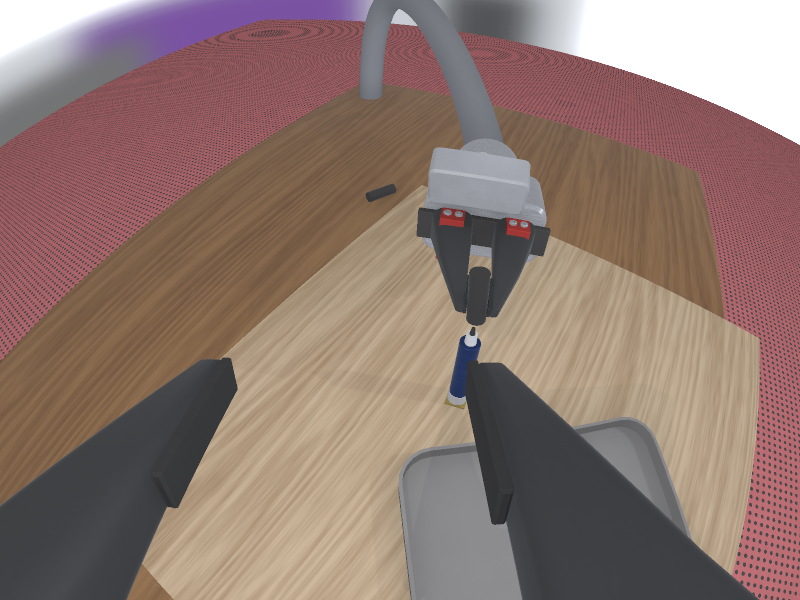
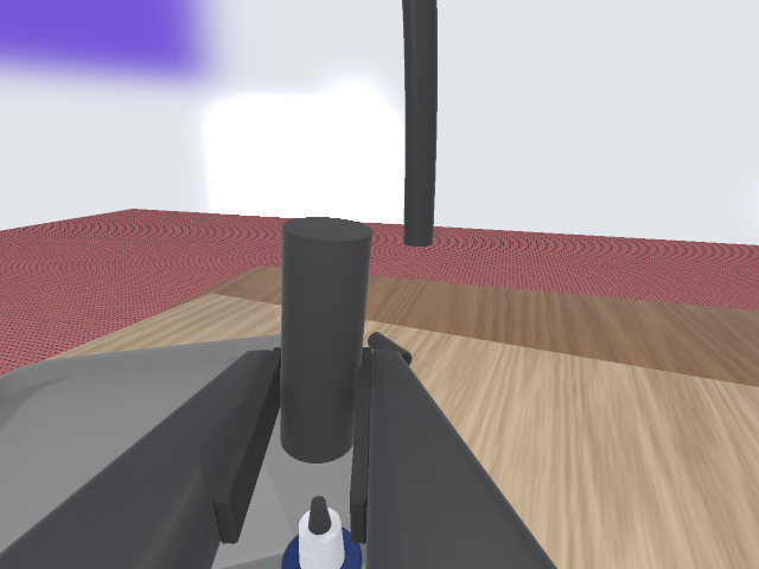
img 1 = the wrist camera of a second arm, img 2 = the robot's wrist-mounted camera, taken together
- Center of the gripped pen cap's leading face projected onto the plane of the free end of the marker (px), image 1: (473, 331)
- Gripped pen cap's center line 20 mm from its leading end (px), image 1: (478, 294)
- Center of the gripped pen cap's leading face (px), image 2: (317, 437)

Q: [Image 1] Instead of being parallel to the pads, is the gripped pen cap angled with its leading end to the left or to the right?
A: Right
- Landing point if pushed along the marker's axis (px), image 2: (320, 487)
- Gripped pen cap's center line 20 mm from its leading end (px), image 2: (323, 331)
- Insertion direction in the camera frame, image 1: [-0.04, 0.73, 0.68]

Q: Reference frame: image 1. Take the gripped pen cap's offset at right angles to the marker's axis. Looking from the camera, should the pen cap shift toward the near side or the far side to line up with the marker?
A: Far side

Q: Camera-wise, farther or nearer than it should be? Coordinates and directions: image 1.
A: Nearer
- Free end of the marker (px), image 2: (318, 501)
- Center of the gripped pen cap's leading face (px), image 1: (476, 319)
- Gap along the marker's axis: 11.1 mm
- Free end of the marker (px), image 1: (473, 328)

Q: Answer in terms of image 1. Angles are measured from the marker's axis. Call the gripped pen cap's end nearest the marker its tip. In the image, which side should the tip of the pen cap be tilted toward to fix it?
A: Left

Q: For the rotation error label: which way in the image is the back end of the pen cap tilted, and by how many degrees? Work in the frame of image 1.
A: Left, 5°
